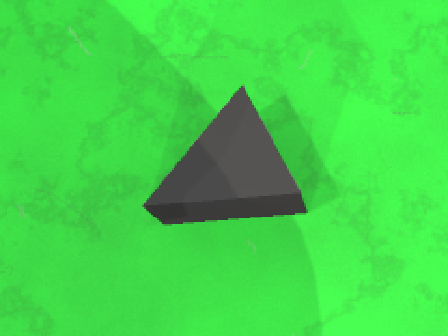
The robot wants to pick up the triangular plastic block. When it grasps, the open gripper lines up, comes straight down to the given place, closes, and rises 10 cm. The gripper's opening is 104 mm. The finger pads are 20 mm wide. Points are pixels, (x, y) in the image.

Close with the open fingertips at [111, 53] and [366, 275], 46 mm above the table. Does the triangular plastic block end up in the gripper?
No
